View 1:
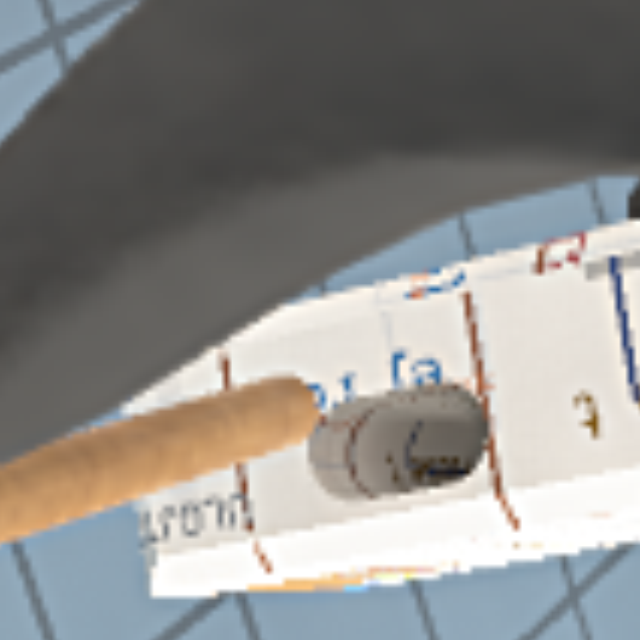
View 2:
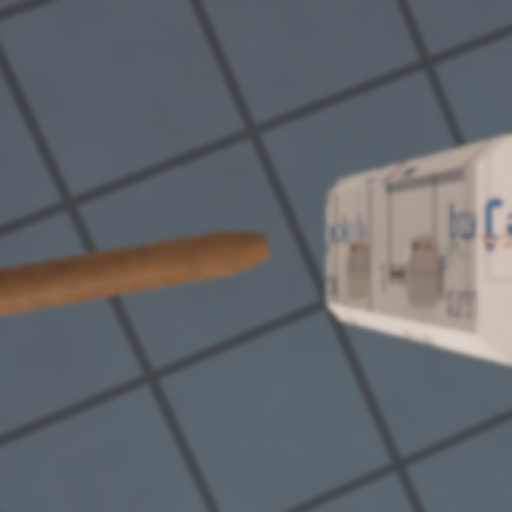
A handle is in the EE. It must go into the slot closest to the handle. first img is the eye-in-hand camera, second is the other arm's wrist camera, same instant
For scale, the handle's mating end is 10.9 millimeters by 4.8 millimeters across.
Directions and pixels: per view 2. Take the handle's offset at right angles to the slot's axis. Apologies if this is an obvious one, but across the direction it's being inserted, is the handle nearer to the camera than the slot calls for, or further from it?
further
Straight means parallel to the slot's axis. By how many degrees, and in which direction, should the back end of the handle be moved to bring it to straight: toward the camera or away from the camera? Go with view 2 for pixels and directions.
4°, toward the camera
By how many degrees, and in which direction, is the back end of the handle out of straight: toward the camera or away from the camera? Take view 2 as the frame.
4°, away from the camera
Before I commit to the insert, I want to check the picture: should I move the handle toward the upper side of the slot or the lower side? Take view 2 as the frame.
Move it toward the lower side in the picture.
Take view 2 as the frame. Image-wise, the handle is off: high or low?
High
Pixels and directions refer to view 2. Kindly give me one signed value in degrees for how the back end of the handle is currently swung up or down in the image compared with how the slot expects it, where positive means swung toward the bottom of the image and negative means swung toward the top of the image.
+10°
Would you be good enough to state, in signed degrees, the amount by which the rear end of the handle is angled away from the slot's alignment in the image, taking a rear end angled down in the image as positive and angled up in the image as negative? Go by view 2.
+10°
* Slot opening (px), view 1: (396, 442)
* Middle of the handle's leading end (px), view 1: (274, 412)
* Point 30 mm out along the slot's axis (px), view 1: (183, 429)
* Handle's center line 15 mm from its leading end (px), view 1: (159, 448)
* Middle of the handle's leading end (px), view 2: (265, 246)
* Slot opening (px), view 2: (356, 268)
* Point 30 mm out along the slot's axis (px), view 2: (75, 269)
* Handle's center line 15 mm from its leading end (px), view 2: (129, 269)
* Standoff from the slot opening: 9.7 mm
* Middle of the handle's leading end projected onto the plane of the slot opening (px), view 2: (350, 246)
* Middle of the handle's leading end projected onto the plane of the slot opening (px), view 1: (339, 417)
